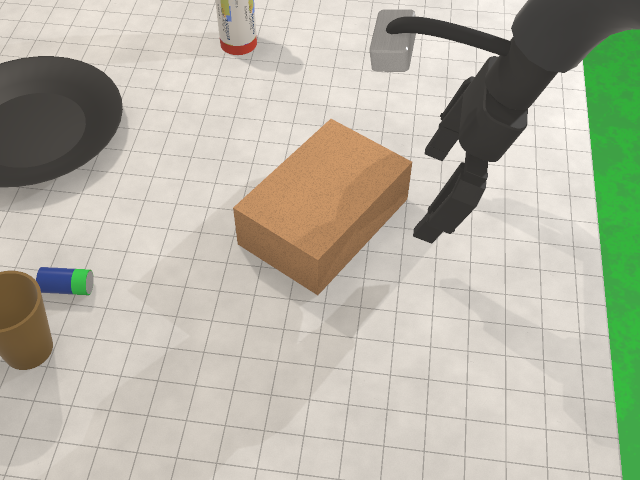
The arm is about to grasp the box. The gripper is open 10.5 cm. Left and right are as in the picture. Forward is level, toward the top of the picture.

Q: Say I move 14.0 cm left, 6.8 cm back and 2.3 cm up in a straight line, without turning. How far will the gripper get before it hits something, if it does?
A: About 3.6 cm
